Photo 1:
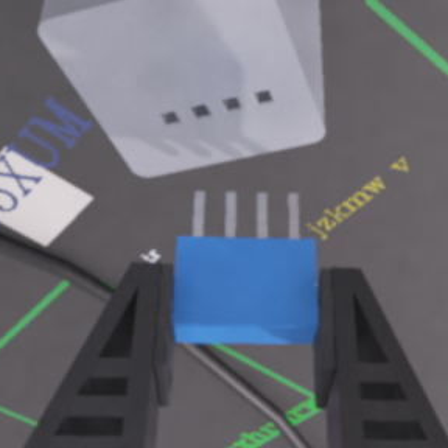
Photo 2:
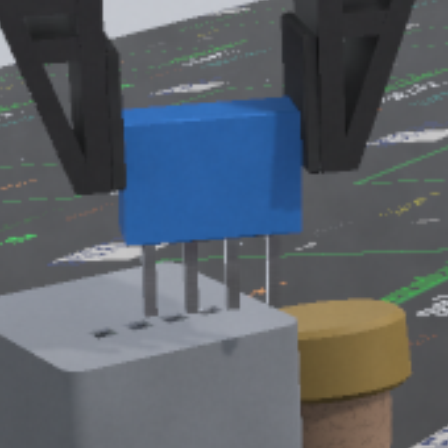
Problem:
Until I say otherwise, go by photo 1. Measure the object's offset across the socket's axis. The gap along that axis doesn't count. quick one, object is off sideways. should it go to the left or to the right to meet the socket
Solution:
to the left
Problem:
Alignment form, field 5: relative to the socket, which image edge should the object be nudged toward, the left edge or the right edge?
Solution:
Left edge
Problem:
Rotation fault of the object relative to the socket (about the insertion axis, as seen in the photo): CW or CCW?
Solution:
CW
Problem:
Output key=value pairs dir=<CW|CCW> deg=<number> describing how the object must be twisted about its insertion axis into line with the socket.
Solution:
dir=CCW deg=20
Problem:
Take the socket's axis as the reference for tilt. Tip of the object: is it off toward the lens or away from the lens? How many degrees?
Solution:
Toward the lens, 4°
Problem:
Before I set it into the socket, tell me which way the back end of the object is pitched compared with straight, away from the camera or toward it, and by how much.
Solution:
Away from the camera by 4°
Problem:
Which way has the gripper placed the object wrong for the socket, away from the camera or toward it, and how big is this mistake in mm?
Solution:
Away from the camera, 13.9 mm.
